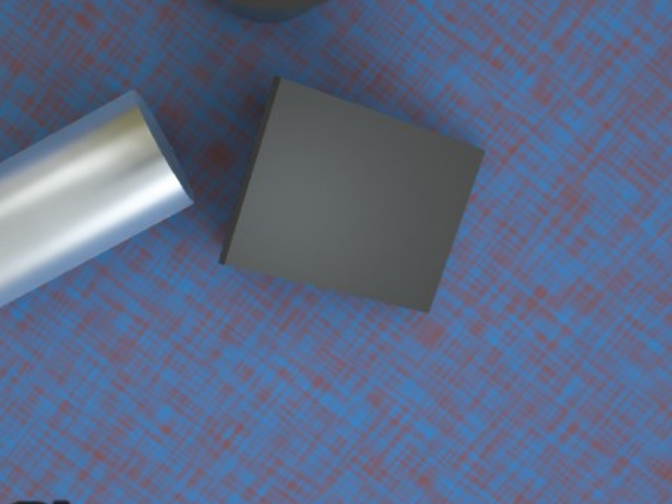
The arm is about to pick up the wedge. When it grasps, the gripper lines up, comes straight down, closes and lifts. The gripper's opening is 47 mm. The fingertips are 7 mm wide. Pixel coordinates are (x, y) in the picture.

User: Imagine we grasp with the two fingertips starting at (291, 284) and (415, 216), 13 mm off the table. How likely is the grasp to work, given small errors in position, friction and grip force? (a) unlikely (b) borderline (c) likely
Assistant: a
